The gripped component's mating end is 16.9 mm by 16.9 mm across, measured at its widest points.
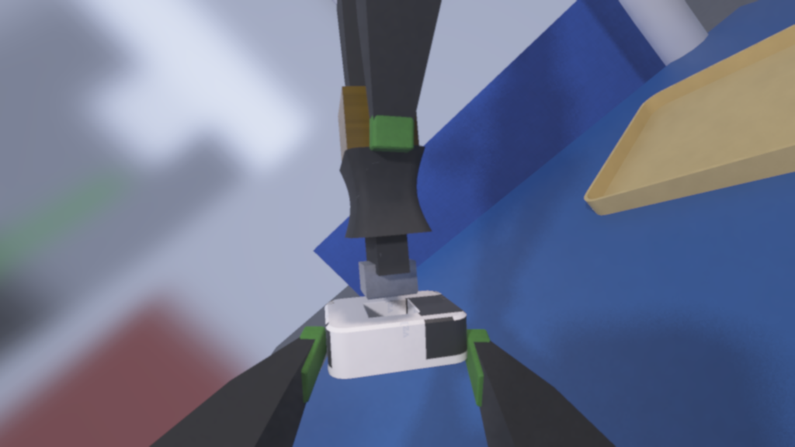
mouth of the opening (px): [389, 307]
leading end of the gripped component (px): [388, 292]
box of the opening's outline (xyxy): [363, 298, 419, 317]
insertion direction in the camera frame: [0.04, 1.00, 0.07]
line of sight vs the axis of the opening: 73°
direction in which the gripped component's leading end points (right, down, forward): [0.08, 1.00, -0.01]
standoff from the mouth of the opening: 8.4 mm
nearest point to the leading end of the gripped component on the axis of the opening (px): [389, 285]
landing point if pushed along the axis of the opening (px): [389, 316]

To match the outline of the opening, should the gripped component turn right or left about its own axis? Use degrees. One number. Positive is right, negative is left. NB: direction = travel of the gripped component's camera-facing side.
0

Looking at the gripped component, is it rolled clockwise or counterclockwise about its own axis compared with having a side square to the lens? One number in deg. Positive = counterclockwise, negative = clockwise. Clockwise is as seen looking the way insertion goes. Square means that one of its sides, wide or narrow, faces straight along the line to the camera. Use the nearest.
10

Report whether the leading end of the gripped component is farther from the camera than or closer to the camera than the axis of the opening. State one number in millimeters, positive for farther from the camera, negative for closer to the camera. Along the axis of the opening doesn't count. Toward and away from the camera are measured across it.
-10.5

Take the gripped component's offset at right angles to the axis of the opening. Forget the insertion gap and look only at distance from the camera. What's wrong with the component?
Too close to the camera.

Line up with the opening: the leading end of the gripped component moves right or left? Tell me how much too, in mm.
right, 0.4 mm

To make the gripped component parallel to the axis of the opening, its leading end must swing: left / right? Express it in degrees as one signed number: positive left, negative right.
2

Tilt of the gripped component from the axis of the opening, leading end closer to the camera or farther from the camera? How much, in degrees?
closer, 5°

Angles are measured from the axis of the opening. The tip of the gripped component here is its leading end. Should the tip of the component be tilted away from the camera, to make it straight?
Yes
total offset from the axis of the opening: 10.5 mm
